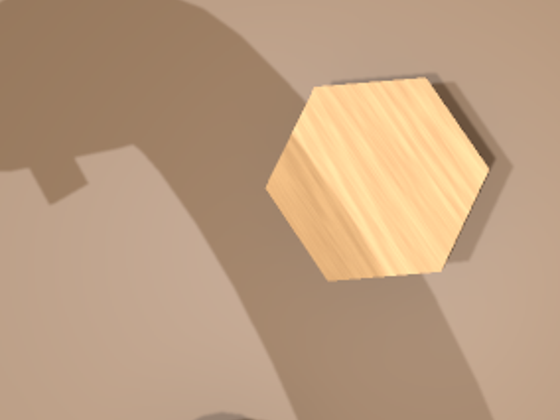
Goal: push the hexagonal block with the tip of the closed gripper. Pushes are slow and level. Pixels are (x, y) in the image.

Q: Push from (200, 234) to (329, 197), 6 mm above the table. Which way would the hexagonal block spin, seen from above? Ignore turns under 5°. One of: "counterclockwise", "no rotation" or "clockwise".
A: no rotation
